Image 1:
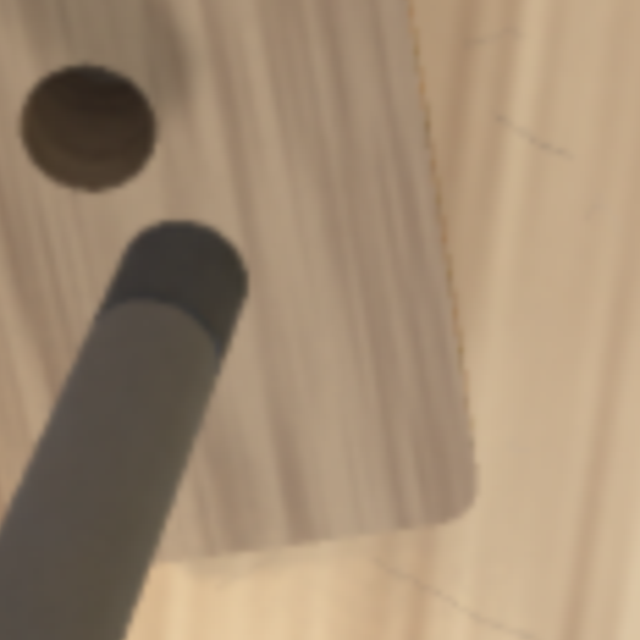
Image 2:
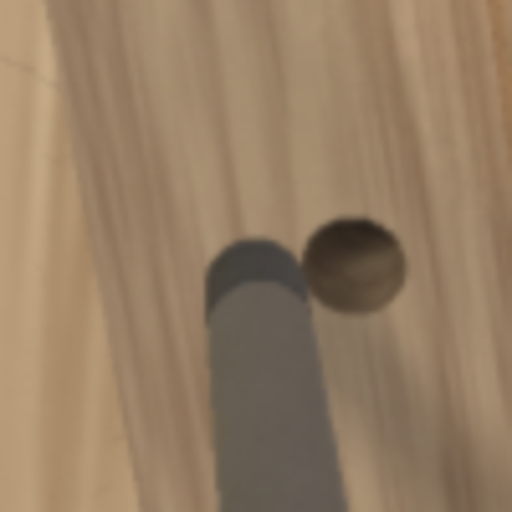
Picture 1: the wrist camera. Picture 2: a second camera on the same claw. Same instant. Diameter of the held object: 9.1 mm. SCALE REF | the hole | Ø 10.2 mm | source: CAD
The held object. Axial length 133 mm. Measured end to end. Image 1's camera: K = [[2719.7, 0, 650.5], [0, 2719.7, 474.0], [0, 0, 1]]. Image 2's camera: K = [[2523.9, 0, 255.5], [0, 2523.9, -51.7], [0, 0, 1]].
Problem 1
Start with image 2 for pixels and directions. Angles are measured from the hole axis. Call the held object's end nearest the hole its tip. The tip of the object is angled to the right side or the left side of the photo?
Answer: It is angled to the left side.
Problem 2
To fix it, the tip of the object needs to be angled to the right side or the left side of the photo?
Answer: It needs to be angled to the right side.
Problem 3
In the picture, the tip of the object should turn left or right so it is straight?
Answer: right
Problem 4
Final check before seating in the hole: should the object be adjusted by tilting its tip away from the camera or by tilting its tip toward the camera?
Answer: It should be adjusted by tilting its tip 5° toward the camera.
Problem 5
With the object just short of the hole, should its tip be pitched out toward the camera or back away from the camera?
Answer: Out toward the camera
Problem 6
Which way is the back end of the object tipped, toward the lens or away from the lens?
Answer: Toward the lens
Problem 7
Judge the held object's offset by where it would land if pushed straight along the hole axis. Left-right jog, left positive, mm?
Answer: -9 mm
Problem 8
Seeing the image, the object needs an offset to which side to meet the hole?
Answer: The right
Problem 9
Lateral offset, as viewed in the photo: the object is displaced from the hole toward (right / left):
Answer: Left
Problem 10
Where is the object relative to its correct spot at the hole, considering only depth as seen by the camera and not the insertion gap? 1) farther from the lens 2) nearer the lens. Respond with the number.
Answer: 2
